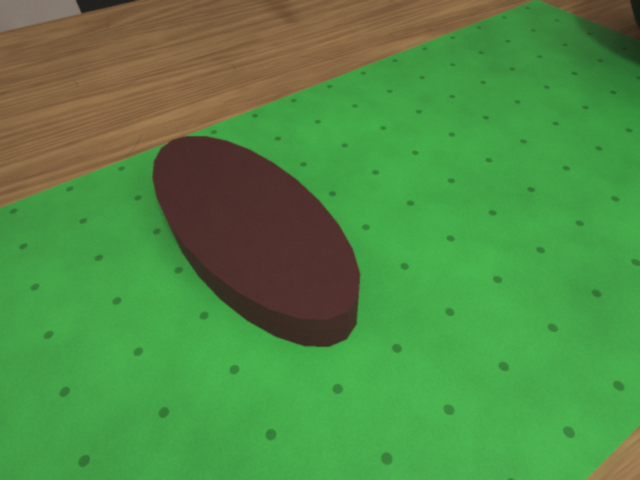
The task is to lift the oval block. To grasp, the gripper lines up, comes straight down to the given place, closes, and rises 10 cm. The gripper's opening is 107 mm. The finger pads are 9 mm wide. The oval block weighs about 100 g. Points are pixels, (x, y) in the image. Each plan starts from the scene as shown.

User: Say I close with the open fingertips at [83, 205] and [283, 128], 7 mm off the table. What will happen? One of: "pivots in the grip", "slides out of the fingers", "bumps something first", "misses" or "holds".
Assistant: slides out of the fingers

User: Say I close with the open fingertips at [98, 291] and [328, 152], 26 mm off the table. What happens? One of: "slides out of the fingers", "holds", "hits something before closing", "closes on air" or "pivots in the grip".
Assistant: closes on air

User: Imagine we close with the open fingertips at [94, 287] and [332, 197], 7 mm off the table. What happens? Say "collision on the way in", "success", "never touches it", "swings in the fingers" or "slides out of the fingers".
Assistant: success

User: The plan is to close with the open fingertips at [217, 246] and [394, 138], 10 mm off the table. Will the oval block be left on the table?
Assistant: Yes.

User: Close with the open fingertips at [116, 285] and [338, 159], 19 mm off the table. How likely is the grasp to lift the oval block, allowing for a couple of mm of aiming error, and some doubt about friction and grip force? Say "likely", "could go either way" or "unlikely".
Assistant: could go either way

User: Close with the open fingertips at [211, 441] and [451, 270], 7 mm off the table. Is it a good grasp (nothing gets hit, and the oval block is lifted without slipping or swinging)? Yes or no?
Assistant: No
